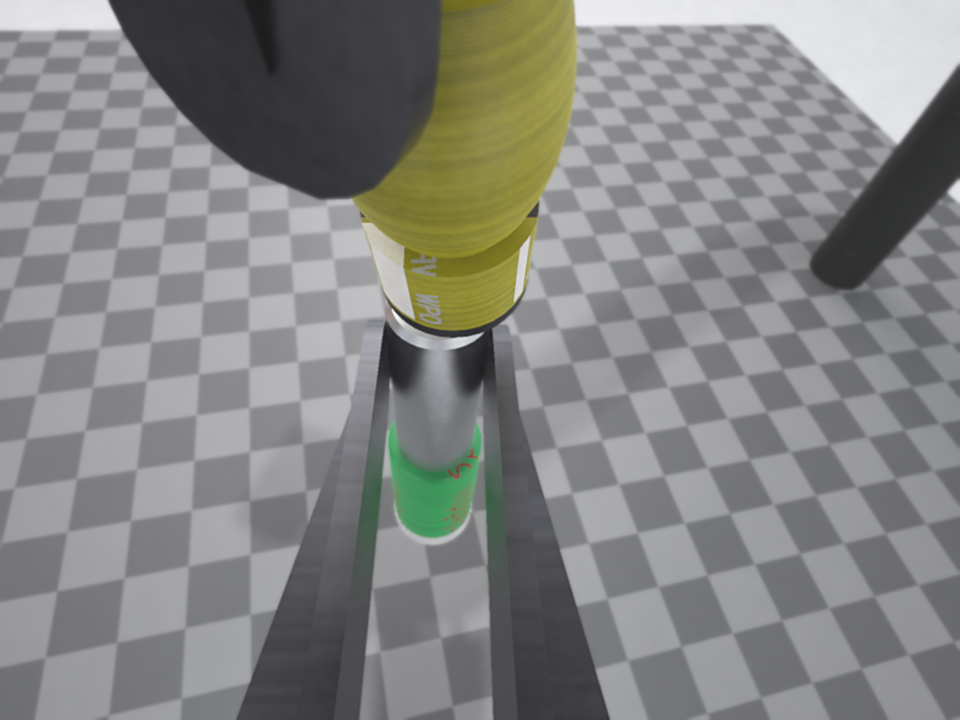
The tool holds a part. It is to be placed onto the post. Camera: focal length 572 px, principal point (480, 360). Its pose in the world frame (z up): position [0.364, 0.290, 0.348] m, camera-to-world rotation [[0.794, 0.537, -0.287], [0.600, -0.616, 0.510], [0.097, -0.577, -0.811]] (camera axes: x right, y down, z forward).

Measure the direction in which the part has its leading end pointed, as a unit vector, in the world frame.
[-0.06, 0.23, -0.97]
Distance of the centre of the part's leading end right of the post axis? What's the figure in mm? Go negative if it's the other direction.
+2.0
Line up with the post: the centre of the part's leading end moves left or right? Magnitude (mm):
2.0 mm left
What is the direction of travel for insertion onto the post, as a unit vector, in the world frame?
[0.01, 0.01, -1.00]
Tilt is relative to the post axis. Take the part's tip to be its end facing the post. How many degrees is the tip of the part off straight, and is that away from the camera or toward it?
13°, away from the camera
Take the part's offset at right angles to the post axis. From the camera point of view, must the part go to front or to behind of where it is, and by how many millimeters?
To behind, 0.7 mm
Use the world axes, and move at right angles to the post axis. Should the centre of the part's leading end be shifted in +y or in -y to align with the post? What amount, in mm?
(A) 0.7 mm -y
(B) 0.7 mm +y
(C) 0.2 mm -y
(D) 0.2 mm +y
A
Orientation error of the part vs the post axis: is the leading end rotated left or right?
Right
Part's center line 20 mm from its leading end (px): (447, 173)
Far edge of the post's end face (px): (441, 267)
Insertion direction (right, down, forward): [-0.08, 0.58, 0.81]
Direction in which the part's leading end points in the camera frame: [0.00, 0.39, 0.92]
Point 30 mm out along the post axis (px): (444, 118)
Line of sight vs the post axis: 41 degrees
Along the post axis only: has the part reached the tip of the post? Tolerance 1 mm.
No
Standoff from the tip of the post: 7.3 mm
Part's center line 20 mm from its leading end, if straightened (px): (462, 145)
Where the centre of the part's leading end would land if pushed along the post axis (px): (452, 306)
